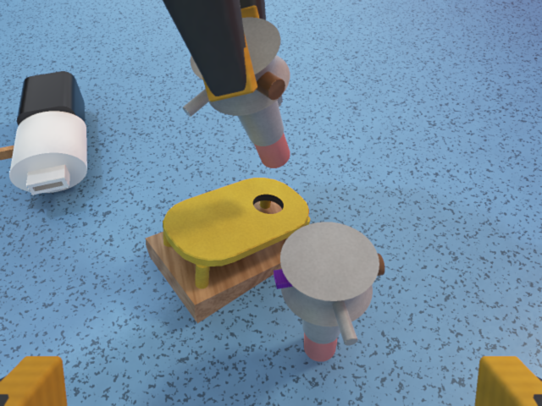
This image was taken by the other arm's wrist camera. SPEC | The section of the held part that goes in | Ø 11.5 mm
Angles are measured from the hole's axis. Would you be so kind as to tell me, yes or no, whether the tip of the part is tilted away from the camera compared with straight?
Yes
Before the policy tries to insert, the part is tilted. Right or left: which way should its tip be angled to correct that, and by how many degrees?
Left, 18 degrees
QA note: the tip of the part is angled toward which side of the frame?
Right
